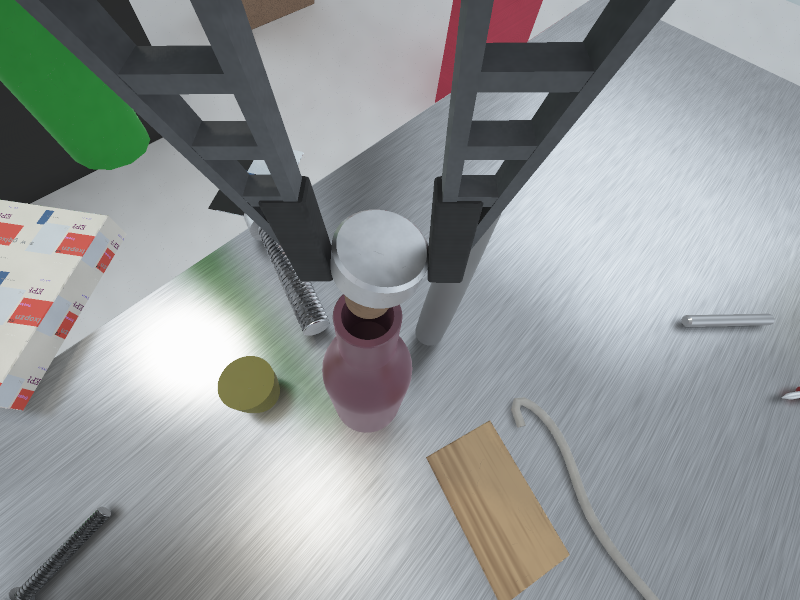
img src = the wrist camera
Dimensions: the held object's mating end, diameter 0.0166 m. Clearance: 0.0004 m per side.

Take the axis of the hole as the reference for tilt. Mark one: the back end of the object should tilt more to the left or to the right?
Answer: left

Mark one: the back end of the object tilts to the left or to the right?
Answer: right

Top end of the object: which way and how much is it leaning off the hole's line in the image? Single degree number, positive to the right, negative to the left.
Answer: 7°
